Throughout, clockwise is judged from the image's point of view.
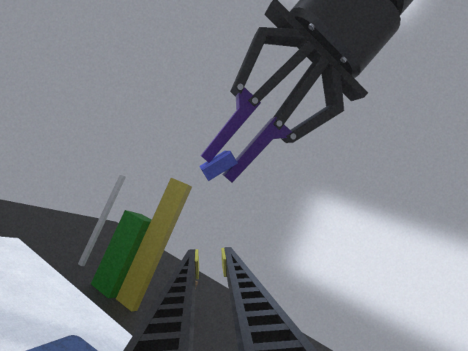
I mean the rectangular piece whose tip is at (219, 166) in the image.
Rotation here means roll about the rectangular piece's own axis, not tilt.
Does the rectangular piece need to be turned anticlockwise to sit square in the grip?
Yes
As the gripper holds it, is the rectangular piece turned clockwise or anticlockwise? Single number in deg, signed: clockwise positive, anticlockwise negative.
18
